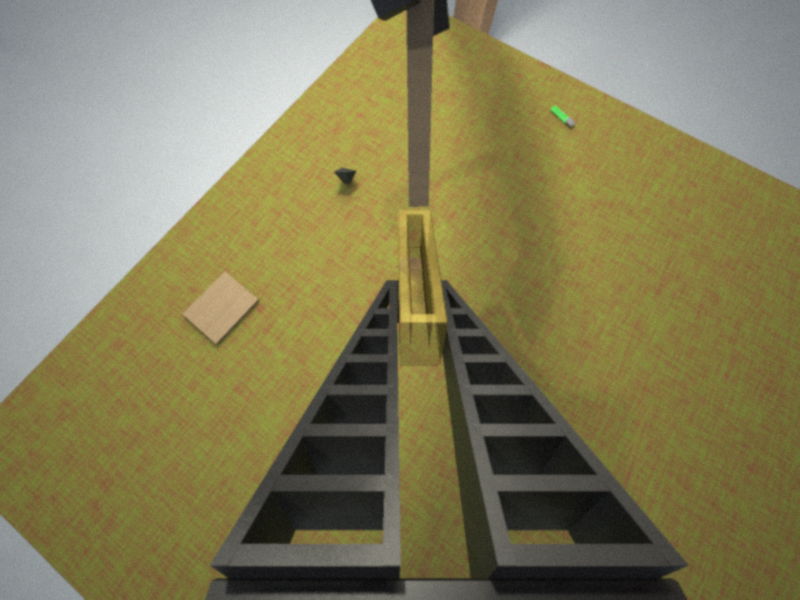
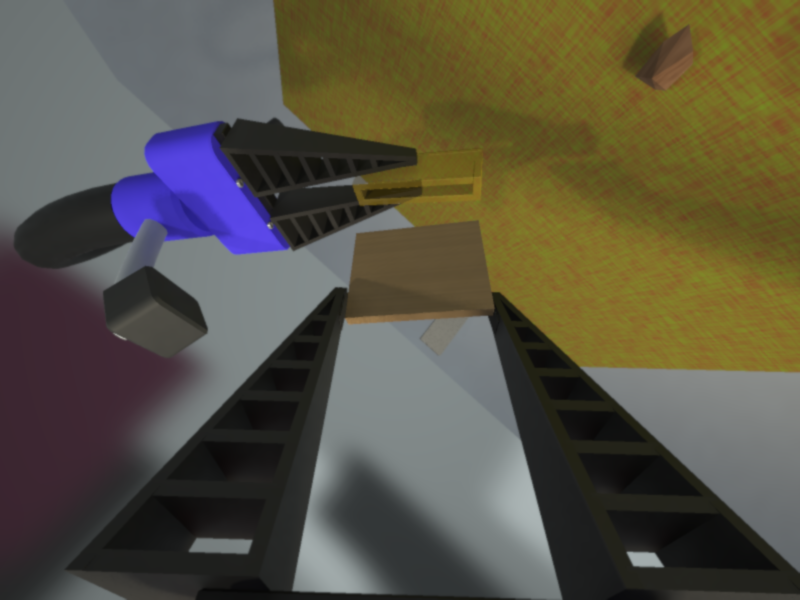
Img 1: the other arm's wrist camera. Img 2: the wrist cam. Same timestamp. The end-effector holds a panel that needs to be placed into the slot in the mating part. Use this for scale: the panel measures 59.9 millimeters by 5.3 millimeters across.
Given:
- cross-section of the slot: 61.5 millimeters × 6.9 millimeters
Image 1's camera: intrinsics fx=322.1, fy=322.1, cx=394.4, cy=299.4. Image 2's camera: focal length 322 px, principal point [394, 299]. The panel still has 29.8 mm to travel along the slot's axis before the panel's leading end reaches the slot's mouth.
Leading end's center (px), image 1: [417, 175]
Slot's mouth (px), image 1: [418, 255]
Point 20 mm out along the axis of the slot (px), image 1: [421, 209]
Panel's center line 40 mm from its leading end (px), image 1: [417, 19]
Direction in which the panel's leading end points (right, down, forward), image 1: [0.04, 0.81, 0.59]
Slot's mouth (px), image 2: [415, 192]
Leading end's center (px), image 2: [416, 230]
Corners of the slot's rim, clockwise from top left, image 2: [360, 190], [472, 184], [472, 195], [364, 200]
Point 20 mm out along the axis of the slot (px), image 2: [409, 219]
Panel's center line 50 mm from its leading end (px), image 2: [417, 316]
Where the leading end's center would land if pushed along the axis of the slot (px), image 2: [423, 189]
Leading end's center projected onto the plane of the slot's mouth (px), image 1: [413, 247]
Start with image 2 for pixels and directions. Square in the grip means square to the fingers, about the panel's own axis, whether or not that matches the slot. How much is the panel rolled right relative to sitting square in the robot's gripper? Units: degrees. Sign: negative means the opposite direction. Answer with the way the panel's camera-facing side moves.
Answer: -10.4
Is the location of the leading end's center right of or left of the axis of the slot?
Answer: Right
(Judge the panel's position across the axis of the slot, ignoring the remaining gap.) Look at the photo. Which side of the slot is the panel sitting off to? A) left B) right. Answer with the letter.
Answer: B
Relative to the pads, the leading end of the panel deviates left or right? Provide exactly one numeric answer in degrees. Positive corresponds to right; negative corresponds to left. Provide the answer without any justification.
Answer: 0.0
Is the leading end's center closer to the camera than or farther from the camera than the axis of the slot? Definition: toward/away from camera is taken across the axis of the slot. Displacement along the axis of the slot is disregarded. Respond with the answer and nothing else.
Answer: Closer
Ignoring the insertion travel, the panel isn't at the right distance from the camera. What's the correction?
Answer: Move it farther from the camera.
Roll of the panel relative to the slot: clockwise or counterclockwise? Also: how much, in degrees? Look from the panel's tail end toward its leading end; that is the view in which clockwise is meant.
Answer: Clockwise, 2.2°
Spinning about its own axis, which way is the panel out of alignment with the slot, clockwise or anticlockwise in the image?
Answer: It's out clockwise.
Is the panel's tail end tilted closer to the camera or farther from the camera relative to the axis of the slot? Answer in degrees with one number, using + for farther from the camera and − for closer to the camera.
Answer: -4.8
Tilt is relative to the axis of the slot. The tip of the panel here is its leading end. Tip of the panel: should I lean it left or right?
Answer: Right.
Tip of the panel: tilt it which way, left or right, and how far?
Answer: 8.0° to the right
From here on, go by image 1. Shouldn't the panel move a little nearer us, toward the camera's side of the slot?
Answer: Yes
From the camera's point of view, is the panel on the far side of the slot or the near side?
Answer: The far side
